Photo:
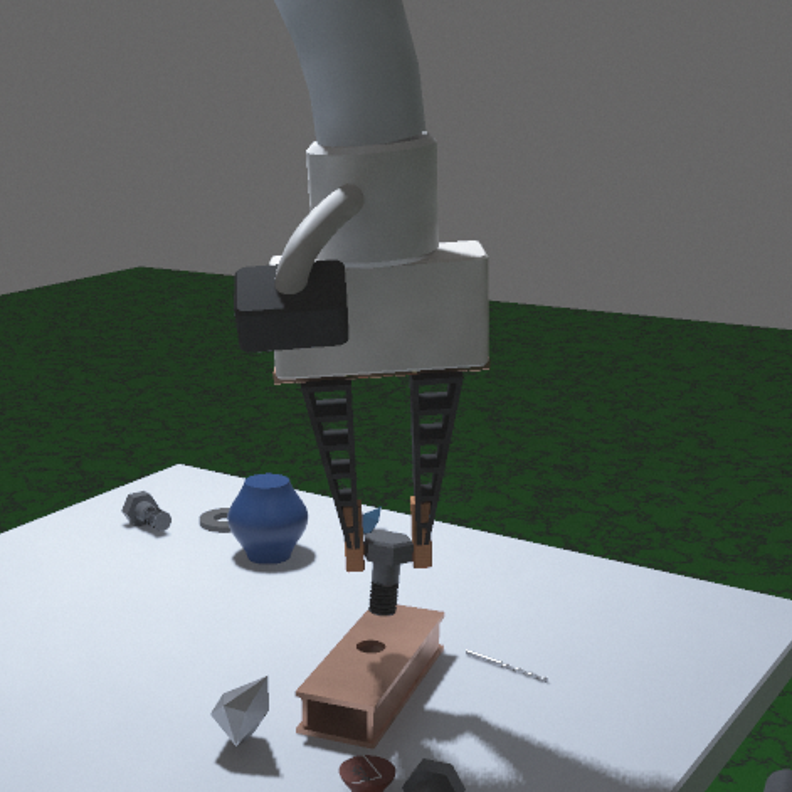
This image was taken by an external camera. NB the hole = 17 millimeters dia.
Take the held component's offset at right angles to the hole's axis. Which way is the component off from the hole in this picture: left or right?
right
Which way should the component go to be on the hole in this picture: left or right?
left
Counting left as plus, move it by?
6.2 mm
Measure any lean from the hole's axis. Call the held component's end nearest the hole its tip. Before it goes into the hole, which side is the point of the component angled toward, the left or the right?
It's angled toward the left.
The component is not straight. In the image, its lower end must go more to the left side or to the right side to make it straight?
right
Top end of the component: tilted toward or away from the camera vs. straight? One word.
away
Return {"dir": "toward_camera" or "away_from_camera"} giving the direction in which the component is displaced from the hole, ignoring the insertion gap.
{"dir": "toward_camera"}
